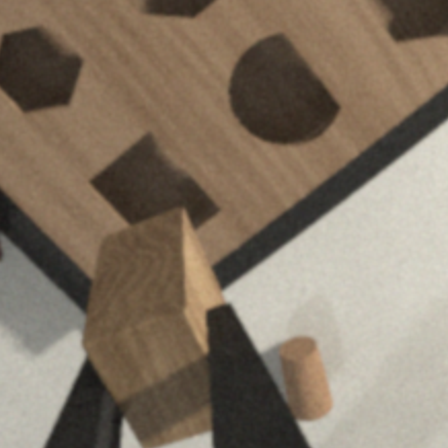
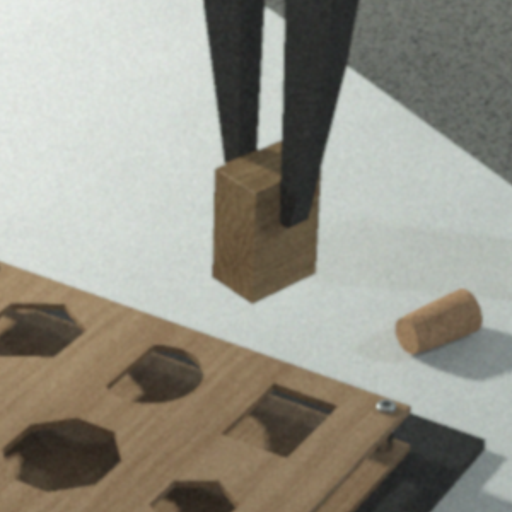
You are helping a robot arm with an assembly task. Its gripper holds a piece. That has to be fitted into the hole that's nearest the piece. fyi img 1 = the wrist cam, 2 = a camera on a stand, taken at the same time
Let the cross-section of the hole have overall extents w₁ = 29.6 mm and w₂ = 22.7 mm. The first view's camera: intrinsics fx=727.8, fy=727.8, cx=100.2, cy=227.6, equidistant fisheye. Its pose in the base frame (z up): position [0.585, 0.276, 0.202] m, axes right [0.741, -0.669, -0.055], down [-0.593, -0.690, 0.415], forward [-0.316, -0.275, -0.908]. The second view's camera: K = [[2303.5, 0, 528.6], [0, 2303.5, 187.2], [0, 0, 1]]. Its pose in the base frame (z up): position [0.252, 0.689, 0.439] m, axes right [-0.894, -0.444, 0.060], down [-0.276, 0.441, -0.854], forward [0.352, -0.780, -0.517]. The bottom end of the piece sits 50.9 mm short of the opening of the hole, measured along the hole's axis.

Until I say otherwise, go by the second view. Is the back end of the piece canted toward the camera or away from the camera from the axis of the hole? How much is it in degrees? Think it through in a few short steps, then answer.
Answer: If it were straight, the piece would be seen about 56° from end-on
It's seen about 55° from end-on
Its back end leans 56 - 55 = 1° toward the camera, so its leading end points away from the camera
Answer: toward, 1°
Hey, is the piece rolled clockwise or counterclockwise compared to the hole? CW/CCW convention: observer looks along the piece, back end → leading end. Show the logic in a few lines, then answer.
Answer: Across its leading end, its midline runs from (232, 291) to (294, 261)
Matched to the hole, that would run from (242, 296) to (285, 257)
So it's rolled about 17° clockwise
Answer: clockwise
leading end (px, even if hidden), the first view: (165, 271)
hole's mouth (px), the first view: (154, 197)
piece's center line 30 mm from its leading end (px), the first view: (164, 359)
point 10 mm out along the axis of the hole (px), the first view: (154, 211)
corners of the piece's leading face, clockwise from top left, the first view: (104, 238), (181, 207), (224, 303), (151, 329)
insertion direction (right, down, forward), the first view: [0.05, -0.42, 0.91]
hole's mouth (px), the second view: (280, 419)
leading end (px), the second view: (264, 276)
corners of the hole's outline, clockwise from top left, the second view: (220, 434), (274, 382), (338, 406), (287, 458)
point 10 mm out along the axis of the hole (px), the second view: (280, 392)
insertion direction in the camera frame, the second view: [-0.06, 0.85, 0.52]
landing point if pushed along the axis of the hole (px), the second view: (264, 419)
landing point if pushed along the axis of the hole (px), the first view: (160, 181)
